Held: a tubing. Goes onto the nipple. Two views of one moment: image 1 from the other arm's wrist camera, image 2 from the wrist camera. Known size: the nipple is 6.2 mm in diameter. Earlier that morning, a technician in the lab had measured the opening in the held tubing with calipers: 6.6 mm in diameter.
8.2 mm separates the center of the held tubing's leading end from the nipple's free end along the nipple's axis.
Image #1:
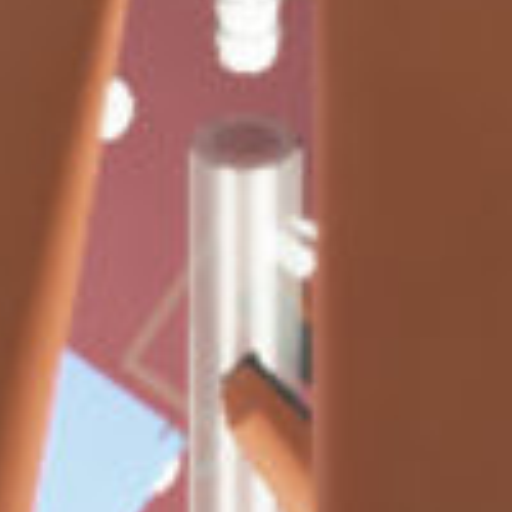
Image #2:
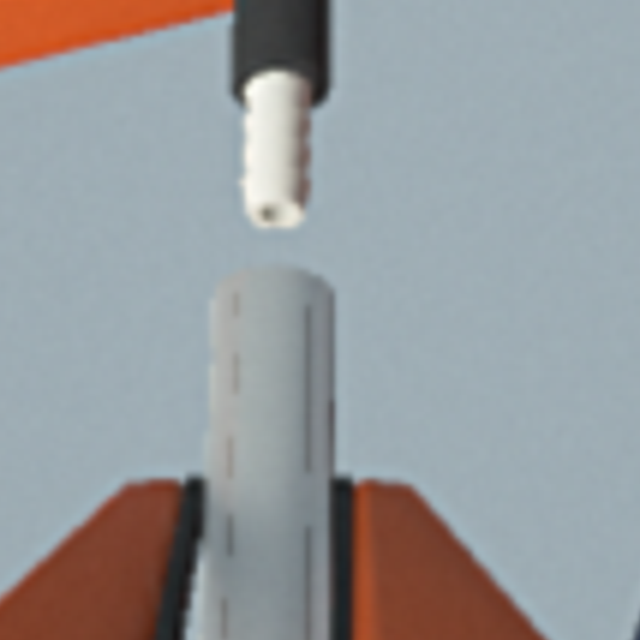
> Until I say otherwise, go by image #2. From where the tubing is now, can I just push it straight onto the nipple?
Yes. It's lined up and straight, so slide it straight on.
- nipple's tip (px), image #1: (246, 58)
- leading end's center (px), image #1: (244, 139)
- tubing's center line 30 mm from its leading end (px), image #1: (244, 429)
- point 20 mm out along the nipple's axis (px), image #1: (246, 254)
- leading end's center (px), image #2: (274, 294)
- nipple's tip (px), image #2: (276, 214)
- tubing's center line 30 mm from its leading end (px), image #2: (266, 619)
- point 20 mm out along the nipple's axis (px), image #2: (271, 413)
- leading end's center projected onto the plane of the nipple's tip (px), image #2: (276, 215)
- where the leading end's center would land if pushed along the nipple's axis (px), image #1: (245, 58)

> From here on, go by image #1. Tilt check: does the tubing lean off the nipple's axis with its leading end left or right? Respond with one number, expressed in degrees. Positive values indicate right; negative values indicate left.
0

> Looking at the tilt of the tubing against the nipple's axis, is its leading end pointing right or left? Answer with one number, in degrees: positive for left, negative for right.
0
